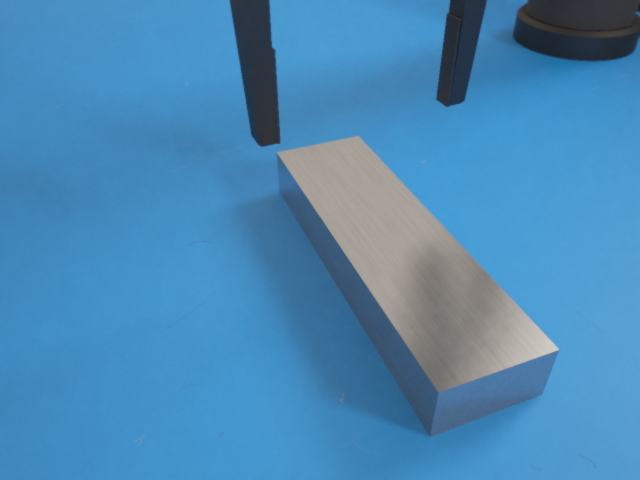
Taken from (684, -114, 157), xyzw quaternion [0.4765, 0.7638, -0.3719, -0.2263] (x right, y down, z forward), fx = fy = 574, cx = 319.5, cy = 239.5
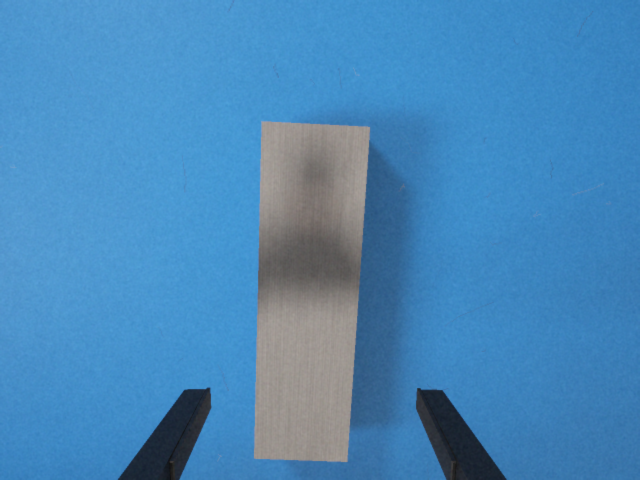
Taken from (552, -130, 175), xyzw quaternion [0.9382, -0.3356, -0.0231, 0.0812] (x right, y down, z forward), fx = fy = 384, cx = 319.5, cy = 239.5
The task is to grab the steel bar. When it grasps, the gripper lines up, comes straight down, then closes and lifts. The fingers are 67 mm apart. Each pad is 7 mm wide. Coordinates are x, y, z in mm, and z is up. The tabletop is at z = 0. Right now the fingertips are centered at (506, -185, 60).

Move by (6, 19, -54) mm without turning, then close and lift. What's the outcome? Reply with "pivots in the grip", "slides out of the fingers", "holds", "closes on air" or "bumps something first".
holds

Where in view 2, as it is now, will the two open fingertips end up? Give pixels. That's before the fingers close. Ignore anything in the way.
(225, 291) and (371, 292)

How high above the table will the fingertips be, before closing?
6 mm
